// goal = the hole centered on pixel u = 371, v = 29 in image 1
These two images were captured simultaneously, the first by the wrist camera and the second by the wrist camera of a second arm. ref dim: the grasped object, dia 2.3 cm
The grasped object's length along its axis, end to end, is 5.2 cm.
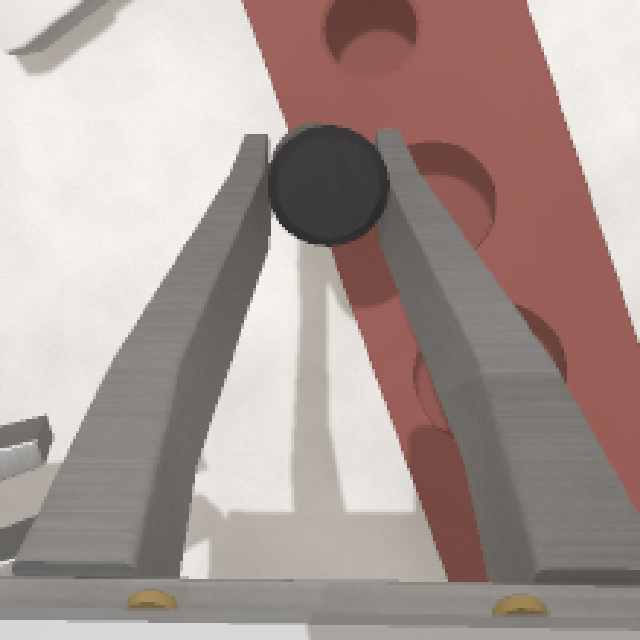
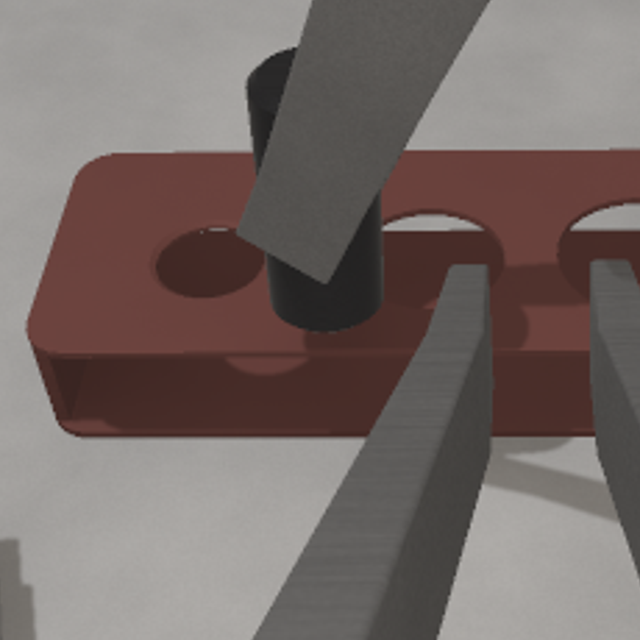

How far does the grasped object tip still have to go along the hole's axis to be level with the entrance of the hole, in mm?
10 mm

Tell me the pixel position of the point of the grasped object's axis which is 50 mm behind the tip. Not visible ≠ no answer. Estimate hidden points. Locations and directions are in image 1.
(328, 186)

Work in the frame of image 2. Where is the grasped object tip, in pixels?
(327, 301)

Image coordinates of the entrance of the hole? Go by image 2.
(209, 257)

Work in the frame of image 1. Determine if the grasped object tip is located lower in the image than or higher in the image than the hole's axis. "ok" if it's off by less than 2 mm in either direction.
lower

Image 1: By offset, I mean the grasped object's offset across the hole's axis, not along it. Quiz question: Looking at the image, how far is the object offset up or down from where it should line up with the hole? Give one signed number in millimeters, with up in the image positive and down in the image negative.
-36 mm

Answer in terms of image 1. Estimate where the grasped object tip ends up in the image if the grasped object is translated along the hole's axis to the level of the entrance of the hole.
(316, 165)

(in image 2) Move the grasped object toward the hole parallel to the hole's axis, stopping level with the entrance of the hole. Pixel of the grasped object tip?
(331, 337)

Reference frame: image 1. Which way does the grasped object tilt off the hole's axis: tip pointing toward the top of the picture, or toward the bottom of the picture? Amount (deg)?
0°

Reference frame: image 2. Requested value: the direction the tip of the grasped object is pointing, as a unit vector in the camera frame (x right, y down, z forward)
[0.00, 0.73, 0.68]

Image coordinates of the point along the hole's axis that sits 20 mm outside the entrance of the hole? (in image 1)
(376, 19)

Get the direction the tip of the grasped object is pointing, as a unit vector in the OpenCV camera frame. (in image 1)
[0.02, -0.10, 0.99]

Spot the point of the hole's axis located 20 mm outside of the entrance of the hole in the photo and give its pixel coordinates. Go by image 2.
(196, 186)

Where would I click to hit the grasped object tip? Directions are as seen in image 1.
(316, 168)
